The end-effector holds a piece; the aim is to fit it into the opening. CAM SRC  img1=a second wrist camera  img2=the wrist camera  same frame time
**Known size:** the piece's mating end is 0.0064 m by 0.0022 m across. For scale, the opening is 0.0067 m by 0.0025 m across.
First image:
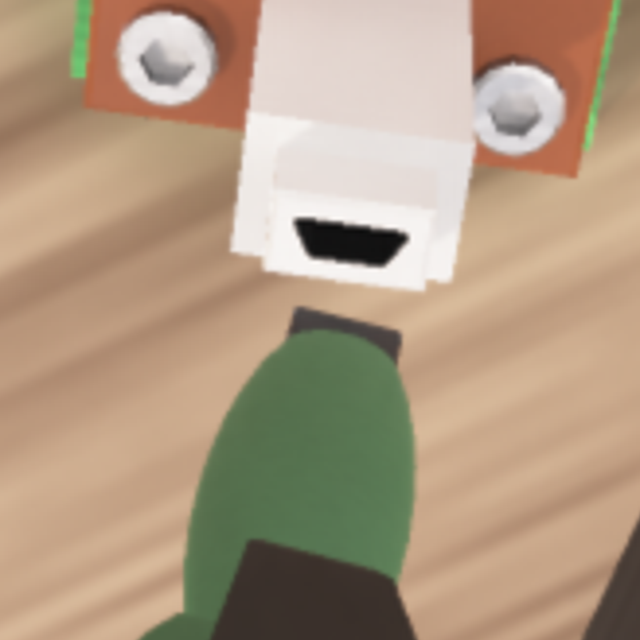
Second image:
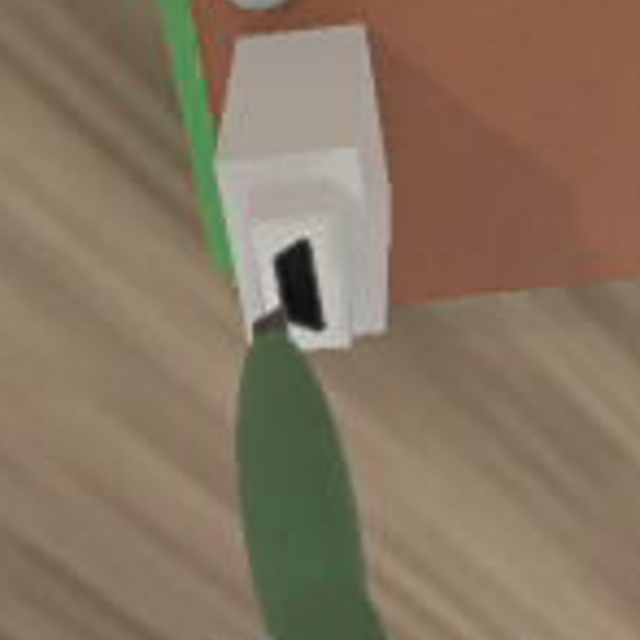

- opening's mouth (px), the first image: (349,243)
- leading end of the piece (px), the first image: (345,334)
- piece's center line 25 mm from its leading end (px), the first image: (301,521)
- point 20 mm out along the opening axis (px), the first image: (340,419)
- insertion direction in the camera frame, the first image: [-0.02, -0.59, 0.81]
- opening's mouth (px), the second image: (298,287)
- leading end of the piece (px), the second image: (270,352)
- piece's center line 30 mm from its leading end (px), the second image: (308,569)
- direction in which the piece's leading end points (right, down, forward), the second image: [-0.16, -0.48, 0.86]
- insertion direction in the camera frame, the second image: [-0.04, -0.57, 0.82]
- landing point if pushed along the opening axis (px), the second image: (277,292)
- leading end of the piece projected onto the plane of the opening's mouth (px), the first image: (349,264)
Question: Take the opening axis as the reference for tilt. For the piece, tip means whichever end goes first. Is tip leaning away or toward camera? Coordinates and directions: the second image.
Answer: away
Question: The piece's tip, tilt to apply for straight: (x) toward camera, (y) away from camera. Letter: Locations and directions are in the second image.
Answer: x
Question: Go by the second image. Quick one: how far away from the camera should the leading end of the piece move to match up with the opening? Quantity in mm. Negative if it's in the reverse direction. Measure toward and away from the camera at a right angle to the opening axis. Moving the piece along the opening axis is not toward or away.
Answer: -1
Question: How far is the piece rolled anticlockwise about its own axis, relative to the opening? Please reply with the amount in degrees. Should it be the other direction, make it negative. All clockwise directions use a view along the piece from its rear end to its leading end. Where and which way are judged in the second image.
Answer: -5
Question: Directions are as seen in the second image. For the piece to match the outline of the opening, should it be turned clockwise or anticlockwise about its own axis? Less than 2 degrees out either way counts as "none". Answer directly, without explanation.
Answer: anticlockwise
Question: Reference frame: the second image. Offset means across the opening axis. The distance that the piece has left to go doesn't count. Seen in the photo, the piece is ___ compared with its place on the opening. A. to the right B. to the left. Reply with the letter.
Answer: B
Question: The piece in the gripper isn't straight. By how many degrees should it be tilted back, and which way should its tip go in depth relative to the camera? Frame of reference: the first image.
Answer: 8°, tip toward the camera
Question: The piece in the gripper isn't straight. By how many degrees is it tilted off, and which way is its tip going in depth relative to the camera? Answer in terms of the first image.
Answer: 8°, tip away from the camera
